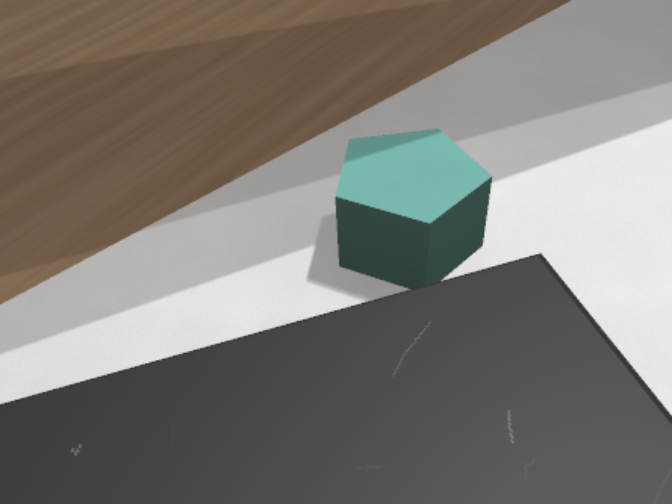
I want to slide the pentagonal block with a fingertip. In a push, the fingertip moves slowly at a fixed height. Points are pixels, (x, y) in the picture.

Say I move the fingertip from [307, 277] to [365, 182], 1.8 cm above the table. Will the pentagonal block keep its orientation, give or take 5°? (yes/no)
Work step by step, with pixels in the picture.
In the picture, it goes mostly up.
The center of mass is at [407, 207]. Projected to the push's height, it's at [408, 192].
The push's line passes left of the center of mass.
Pushing up, left of the center of mass, turns it clockwise.
Answer: no
